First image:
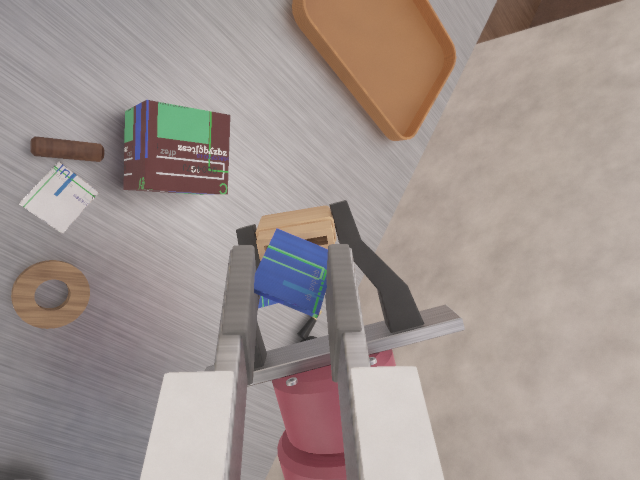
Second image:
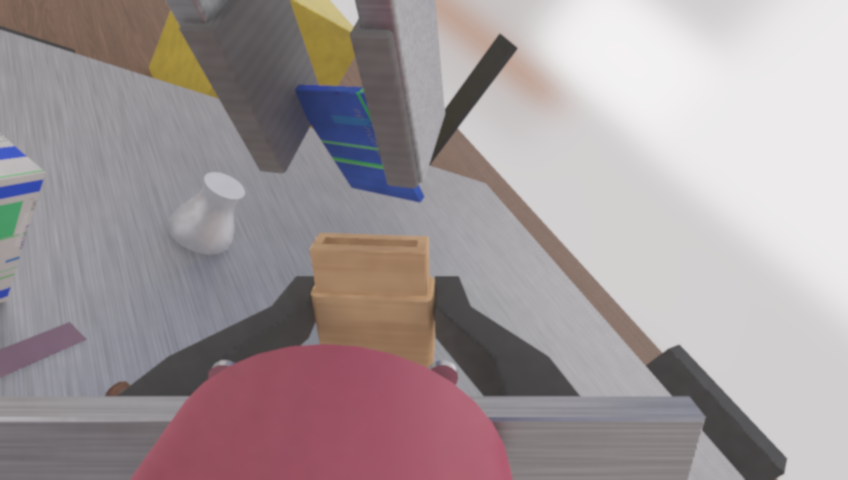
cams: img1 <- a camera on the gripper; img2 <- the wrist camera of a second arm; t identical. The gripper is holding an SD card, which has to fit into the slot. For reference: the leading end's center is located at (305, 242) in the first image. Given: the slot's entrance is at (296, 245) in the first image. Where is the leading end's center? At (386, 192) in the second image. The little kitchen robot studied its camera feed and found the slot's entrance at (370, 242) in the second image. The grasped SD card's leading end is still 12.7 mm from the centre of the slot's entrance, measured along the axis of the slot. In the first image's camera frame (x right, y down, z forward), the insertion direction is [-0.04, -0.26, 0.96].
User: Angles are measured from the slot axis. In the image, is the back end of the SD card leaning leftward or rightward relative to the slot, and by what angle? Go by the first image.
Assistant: Leftward, 14°

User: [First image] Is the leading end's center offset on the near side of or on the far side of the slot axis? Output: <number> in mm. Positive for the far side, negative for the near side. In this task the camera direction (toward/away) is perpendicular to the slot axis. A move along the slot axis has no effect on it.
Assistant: -4.7

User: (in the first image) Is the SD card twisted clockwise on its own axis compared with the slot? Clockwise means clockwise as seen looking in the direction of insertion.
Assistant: yes

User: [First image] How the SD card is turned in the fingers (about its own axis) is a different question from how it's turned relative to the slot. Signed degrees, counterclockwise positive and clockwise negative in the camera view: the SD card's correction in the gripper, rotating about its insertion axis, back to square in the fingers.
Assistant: 18°

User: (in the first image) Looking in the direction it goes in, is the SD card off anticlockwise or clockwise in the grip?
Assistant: clockwise

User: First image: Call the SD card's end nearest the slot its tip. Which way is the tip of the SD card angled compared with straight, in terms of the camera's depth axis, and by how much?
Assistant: Toward the camera, 23°

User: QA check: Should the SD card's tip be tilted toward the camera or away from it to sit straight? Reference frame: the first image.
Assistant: The tip should be tilted 23° away from the camera.
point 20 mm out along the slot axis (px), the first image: (295, 260)
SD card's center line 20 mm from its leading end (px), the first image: (292, 277)
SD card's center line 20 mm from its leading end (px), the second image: (351, 132)
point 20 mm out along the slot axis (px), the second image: (364, 171)
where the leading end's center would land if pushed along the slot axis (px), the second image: (389, 235)
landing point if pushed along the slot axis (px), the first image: (305, 233)

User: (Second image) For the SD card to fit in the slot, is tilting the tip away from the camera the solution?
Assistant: No
